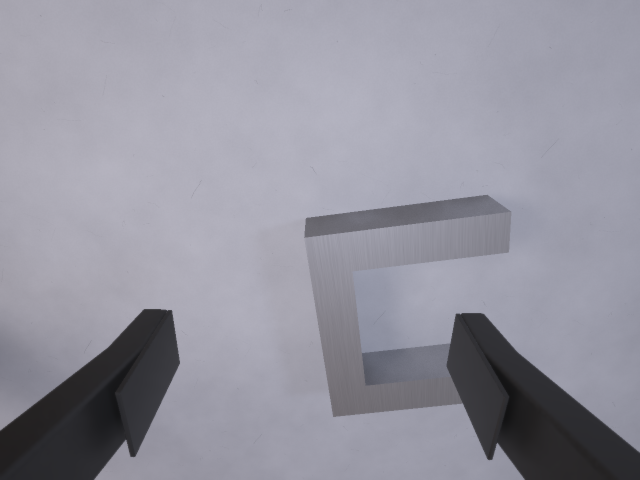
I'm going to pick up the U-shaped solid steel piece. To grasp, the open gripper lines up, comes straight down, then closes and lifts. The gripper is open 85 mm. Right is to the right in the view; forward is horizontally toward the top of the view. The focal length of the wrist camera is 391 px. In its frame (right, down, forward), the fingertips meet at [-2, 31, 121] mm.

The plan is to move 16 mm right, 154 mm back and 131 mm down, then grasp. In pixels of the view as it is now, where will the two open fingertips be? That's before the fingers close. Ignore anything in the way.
[282, 397] and [392, 398]

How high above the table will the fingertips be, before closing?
9 mm

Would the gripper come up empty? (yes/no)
yes

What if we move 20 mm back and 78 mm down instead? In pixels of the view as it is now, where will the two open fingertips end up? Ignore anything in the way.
[232, 275] and [398, 277]

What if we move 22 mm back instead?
[186, 391] and [442, 394]
